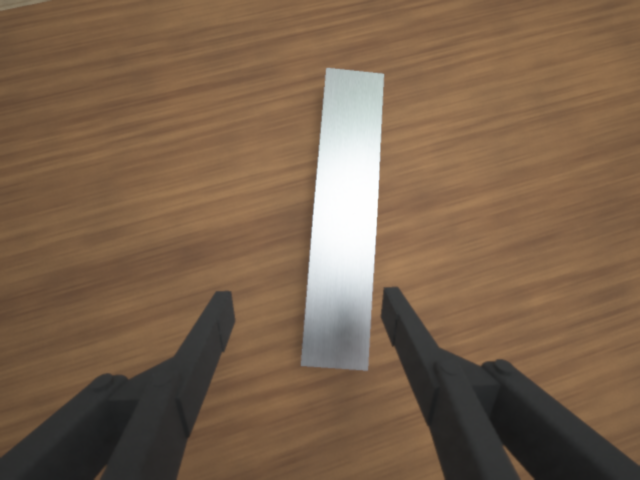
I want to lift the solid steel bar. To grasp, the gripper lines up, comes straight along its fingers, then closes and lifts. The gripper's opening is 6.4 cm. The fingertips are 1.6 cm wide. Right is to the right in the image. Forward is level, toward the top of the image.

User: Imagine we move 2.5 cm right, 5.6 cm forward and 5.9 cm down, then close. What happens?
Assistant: It's held firmly, and lifts cleanly.

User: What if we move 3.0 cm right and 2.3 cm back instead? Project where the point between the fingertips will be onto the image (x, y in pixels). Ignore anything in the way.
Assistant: [377, 359]

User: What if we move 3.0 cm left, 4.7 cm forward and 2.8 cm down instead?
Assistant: [254, 212]
